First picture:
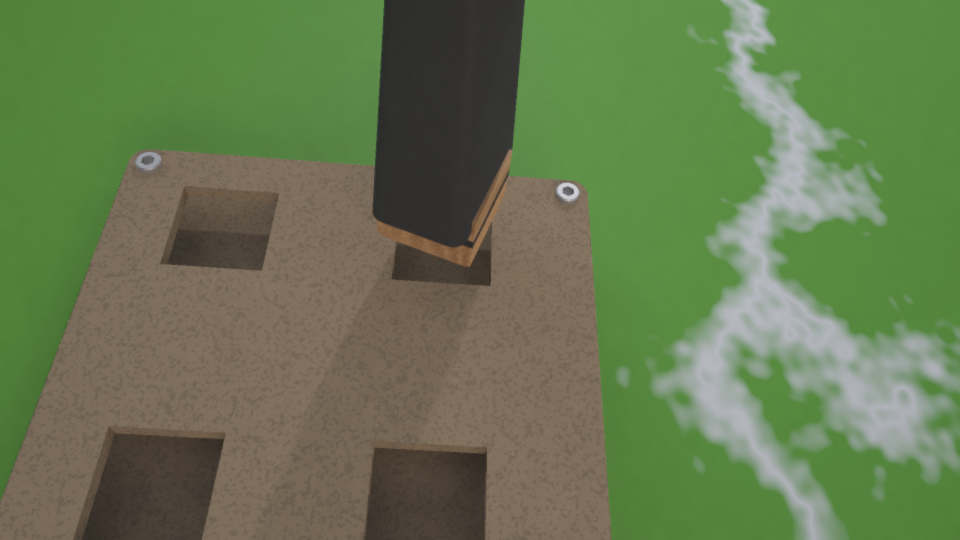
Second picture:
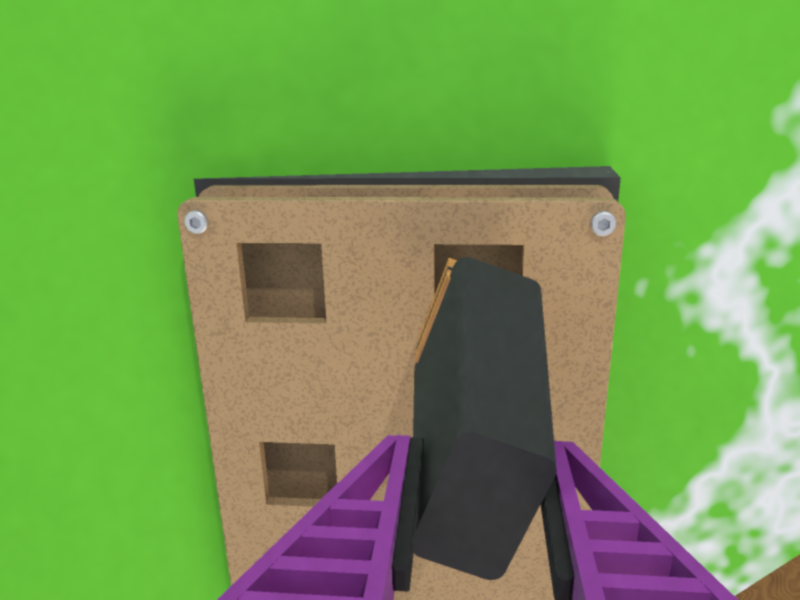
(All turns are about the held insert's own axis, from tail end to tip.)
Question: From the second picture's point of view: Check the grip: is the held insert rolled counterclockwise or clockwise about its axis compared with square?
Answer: Clockwise
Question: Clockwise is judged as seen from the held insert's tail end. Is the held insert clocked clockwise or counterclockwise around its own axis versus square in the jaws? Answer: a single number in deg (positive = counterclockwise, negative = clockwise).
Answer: -20
